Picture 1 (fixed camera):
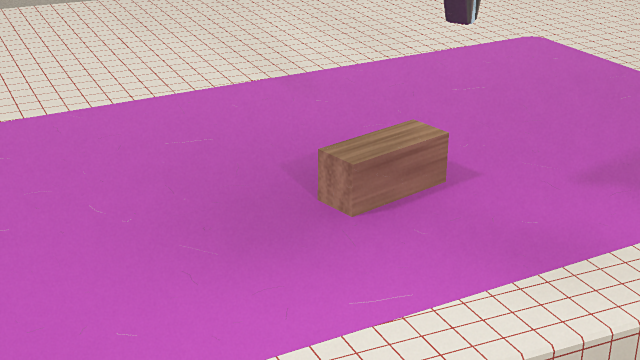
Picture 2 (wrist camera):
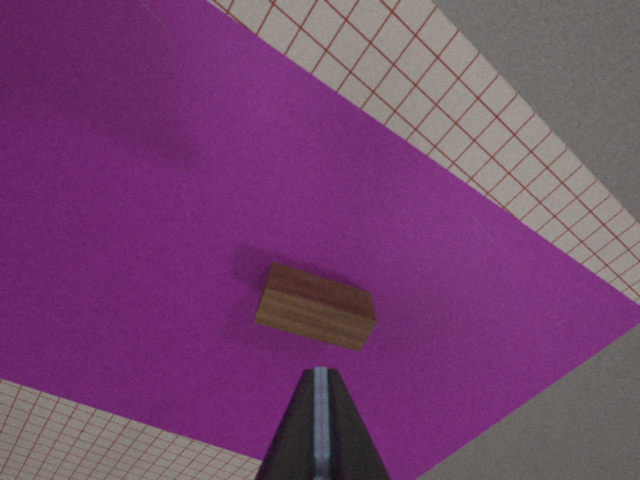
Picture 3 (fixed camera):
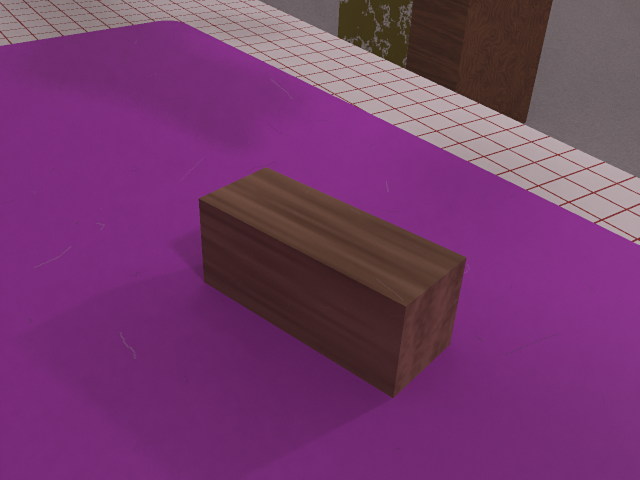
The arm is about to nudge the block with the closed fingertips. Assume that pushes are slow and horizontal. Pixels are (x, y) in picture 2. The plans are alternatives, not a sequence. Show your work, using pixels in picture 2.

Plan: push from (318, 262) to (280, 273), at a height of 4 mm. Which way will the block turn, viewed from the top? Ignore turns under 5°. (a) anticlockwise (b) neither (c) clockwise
Center of mass: (315, 306)
Looking along the push, its line passes 27 mm right of the center of mass.
Pushing on the right turns it counterclockwise.
Answer: a

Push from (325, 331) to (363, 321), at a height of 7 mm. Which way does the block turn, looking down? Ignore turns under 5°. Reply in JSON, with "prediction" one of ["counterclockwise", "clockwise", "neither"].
Center of mass: (315, 306)
Looking along the push, its line passes 33 mm right of the center of mass.
Pushing on the right turns it counterclockwise.
Answer: {"prediction": "counterclockwise"}

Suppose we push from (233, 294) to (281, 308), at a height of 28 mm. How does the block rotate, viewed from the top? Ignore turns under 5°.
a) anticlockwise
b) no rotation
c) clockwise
Center of mass: (315, 306)
The line of the push goes through the center of mass.
That leaves almost no lever to turn it.
Answer: b

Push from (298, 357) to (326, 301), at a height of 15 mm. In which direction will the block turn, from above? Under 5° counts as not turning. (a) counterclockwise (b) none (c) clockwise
Center of mass: (315, 306)
Looking along the push, its line passes 6 mm right of the center of mass.
Pushing on the right turns it counterclockwise.
Answer: a

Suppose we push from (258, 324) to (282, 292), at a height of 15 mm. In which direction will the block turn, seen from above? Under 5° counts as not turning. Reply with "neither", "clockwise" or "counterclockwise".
Center of mass: (315, 306)
Looking along the push, its line passes 26 mm left of the center of mass.
Pushing on the left turns it clockwise.
Answer: clockwise
